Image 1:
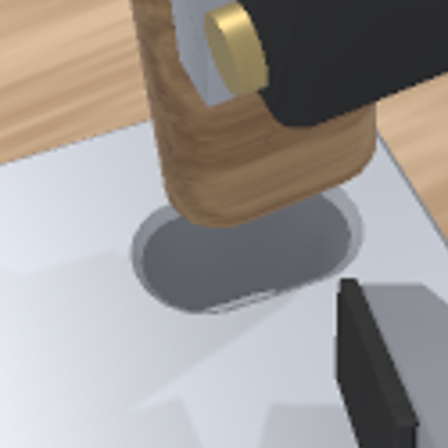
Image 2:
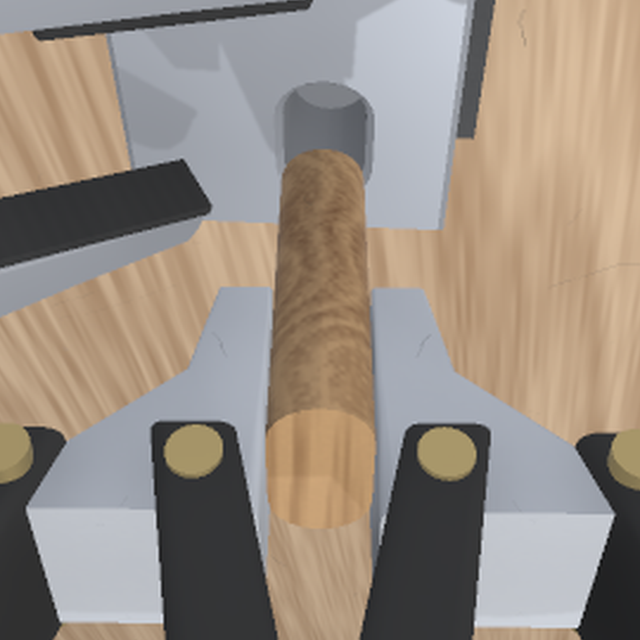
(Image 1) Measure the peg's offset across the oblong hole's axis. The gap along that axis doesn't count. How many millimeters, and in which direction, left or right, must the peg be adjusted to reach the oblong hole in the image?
1 mm, left
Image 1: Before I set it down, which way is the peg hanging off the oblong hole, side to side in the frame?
Right
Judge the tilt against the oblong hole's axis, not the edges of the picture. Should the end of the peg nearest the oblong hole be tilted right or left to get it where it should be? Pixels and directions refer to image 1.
left
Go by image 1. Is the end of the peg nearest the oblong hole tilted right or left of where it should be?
right
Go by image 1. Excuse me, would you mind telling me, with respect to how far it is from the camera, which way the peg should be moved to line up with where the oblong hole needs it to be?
Nearer the camera
